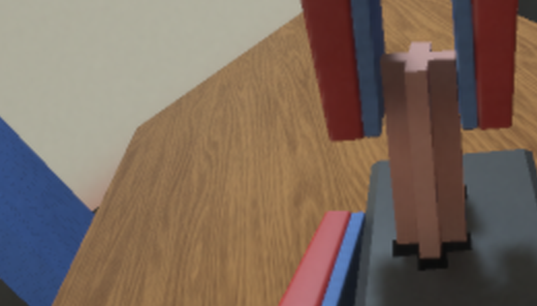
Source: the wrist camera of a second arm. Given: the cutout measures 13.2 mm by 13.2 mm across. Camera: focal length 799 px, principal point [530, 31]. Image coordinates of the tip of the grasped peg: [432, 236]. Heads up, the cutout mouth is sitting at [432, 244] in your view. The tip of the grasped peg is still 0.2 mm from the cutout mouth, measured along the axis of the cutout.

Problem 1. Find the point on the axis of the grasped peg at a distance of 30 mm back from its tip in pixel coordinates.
[419, 74]
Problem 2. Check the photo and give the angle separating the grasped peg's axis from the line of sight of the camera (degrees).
55°
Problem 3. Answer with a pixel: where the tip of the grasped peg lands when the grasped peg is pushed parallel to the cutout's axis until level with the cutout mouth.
[432, 237]
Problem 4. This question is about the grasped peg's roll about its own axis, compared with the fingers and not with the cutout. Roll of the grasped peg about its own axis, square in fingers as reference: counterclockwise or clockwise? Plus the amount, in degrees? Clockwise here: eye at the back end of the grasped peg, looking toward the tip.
Clockwise, 4°
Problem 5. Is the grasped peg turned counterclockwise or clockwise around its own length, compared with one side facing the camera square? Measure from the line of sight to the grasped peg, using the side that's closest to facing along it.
Clockwise
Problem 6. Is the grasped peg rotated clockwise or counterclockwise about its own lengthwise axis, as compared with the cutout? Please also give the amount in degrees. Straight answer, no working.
Clockwise, 4°
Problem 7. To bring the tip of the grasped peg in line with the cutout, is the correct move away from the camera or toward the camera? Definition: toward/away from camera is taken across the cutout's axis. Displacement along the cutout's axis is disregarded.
Toward
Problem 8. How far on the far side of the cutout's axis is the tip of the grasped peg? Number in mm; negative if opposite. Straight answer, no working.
2.1
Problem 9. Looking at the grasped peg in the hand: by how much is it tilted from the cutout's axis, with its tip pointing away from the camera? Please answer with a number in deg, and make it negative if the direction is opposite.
0
